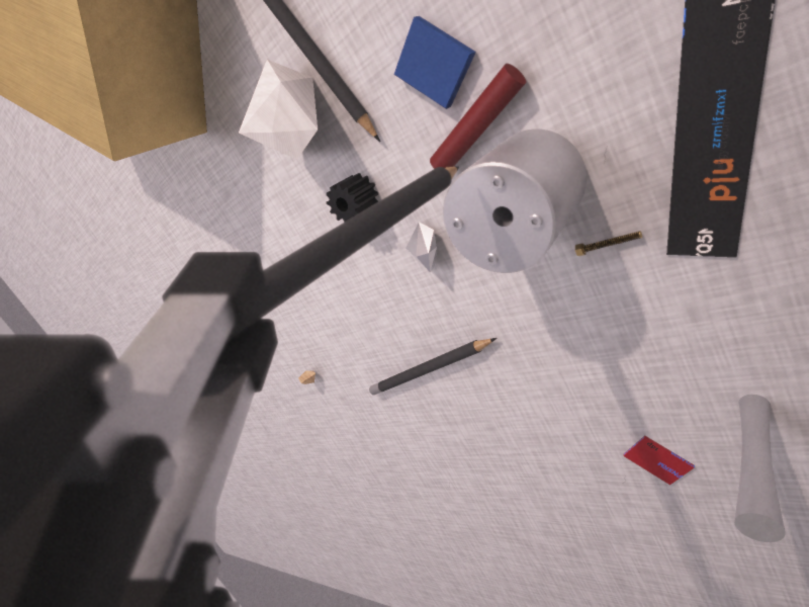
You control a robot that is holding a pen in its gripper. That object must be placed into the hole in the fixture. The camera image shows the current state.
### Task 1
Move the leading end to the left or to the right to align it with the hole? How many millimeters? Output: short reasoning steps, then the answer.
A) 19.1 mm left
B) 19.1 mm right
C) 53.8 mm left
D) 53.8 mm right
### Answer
Leading end at (458, 167), hole at (502, 216)
Gap along the axis ≈ 8.0 mm
Pushed straight in, it lands at (466, 161)
Its miss has a component of 42.7 px to the left
Scale that way ≈ 2.23 px/mm
Offset = 42.7 / 2.23 = 19.1 mm
So: B
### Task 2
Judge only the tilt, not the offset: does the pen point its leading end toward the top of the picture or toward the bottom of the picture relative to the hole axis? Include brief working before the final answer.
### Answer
Leading end at (458, 167)
50 mm back along its center line: (400, 204)
If it were straight, that would be at (396, 211)
The difference has a component of 8.2 px toward the top of the picture
At about 2.75 px/mm, that's 8.2 / 2.75 = 3.0 mm
Its rear end leans asin(3.0 / 50) = 3° that way, so its leading end points toward the bottom of the picture
So: Down
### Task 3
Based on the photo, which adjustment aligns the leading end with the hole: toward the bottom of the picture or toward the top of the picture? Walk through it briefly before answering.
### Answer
Leading end at (458, 167), hole at (502, 216)
Gap along the axis ≈ 8.0 mm
Pushed straight in, it lands at (466, 161)
Its miss has a component of 46.5 px toward the top of the picture
Scale that way ≈ 2.22 px/mm
Offset = 46.5 / 2.22 = 20.9 mm
So: Down
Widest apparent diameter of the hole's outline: 22 px
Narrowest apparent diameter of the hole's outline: 19 px
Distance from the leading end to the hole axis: 28.4 mm
